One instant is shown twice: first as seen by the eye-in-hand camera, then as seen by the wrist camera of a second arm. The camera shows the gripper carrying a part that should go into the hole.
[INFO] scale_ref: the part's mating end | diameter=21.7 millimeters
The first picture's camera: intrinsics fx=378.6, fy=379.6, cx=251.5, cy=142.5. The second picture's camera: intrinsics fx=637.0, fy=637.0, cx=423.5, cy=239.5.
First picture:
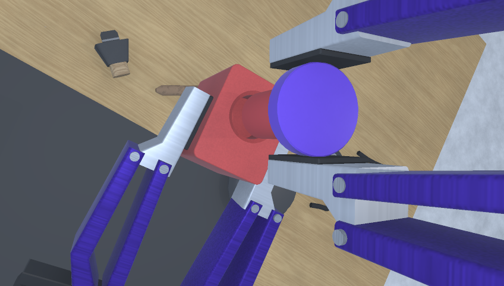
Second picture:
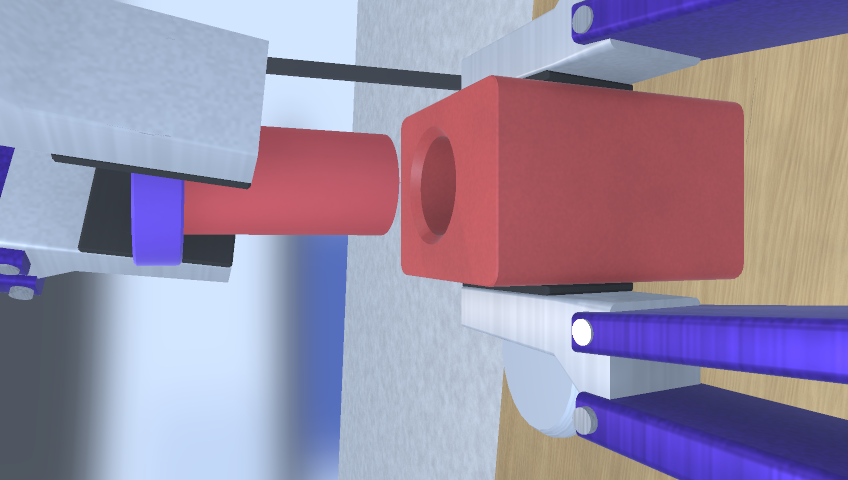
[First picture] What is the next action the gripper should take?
It's lined up and straight, so slide it straight in.
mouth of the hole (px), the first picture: [253, 116]
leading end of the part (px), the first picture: [263, 115]
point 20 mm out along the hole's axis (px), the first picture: [271, 114]
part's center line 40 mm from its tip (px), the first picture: [307, 110]
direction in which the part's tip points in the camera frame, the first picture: [-0.39, -0.02, 0.92]
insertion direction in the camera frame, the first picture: [-0.39, -0.02, 0.92]
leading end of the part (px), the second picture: [381, 185]
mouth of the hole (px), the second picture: [431, 185]
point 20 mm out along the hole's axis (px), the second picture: [343, 182]
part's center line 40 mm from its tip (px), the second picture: [184, 177]
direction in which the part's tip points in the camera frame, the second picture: [0.92, 0.00, 0.38]
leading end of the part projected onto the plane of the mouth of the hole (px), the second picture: [431, 186]
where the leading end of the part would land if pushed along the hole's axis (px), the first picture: [253, 116]
